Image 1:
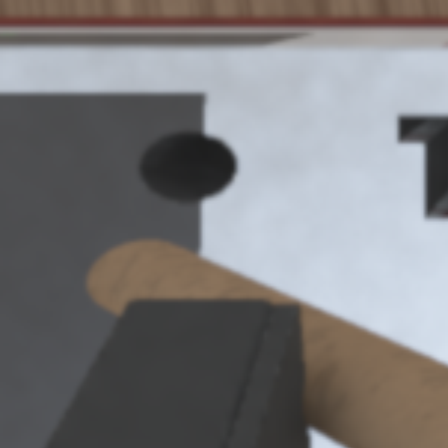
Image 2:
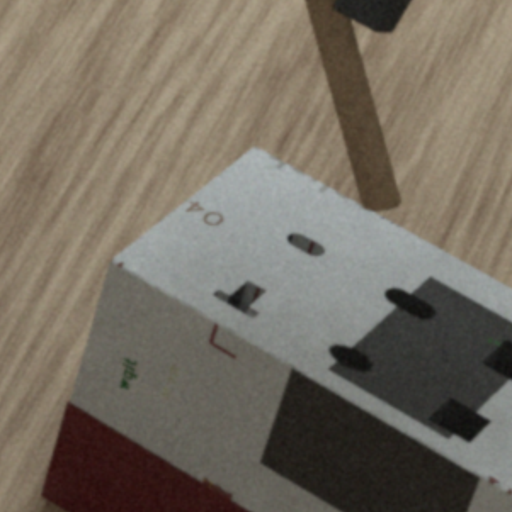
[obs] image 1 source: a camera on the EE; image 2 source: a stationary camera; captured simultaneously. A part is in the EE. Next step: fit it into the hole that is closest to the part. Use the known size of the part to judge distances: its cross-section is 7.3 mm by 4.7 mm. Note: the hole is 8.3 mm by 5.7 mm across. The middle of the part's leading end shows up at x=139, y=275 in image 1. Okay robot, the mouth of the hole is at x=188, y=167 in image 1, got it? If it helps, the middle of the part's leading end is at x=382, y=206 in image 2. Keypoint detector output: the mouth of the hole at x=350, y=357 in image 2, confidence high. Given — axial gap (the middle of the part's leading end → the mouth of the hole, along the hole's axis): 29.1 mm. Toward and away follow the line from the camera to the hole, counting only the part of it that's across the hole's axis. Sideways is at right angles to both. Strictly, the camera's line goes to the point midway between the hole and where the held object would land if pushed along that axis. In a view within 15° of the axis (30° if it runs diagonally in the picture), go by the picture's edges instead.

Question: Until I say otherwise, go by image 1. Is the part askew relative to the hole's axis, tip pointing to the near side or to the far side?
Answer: far side
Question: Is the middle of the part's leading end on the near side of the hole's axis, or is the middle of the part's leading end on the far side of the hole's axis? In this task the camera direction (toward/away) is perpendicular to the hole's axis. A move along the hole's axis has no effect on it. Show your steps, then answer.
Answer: Image 1: tip at x=139, y=275, hole at x=188, y=167
Image 2: tip at x=382, y=206, hole at x=350, y=357
Let g be the gap along the axis, d the offset away from image 1's camera, and s the offset downward in image 1
s ≈ 5.4 mm
In image 1 it looks 5.5 mm out along the axis: 0.28 g + 0.96 d - 0.06 s = 5.5
In image 2 it looks 26.1 mm out along the axis: 0.79 g + 0.11 d + 0.6 s = 26.1
Solving: g = 29.3 mm, d = -2.5 mm
So: near side
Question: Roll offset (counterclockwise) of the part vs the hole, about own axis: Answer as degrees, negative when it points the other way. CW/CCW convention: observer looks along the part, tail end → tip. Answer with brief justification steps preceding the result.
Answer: Across its tip, its midline runs from x=138, y=311 to x=140, y=240
Matched to the hole, that would run from x=138, y=311 to x=140, y=240
So it's rolled about 0°
So: 0
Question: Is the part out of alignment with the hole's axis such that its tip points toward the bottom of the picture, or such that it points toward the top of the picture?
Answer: up
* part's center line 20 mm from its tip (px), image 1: x=246, y=329
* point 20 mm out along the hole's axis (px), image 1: x=113, y=201
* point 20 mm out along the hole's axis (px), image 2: x=381, y=269
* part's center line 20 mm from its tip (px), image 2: x=352, y=98
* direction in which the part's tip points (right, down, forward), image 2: [0.31, 0.90, 0.31]
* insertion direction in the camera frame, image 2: [-0.16, 0.75, 0.64]
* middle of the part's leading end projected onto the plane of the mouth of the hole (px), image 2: x=337, y=334
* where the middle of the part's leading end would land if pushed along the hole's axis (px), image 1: x=242, y=211
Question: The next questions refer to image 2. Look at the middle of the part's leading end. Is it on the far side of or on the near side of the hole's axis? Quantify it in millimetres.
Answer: far side, 4.9 mm
